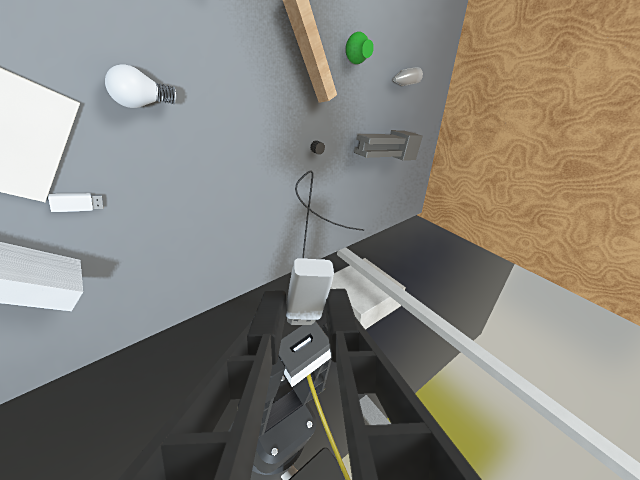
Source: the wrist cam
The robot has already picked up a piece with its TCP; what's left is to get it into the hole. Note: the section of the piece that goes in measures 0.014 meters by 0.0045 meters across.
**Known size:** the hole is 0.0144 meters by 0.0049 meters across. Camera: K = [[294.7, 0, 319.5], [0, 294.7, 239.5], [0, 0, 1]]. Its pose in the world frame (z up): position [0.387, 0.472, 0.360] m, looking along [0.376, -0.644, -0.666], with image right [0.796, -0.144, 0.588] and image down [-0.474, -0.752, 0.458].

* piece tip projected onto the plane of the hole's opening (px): x=303, y=341
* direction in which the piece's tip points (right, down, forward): [-0.18, 0.72, 0.67]

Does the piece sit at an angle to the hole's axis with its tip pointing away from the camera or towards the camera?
towards

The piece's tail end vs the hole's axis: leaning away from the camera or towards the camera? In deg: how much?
away, 7 degrees

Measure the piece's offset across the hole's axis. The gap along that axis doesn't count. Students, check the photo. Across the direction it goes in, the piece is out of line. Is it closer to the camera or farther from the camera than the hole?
Farther

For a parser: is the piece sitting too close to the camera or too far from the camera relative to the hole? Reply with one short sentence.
It is too far from the camera.

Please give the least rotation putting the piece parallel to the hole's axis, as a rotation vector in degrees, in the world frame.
[1, -3, 13]
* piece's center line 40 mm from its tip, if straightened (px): x=296, y=280
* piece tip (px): x=300, y=321

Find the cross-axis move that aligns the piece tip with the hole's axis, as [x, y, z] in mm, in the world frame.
[-1.3, -0.2, 0.9]

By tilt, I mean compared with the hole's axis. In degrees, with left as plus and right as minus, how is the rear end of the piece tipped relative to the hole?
-11°

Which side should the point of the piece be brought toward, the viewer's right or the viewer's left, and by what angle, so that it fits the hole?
The viewer's right, 11°

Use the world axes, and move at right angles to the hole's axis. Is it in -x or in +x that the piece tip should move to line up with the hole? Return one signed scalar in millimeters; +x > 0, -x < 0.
-1
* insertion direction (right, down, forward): [0.00, 0.62, 0.79]

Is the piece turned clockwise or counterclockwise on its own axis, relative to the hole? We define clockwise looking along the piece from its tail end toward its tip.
clockwise
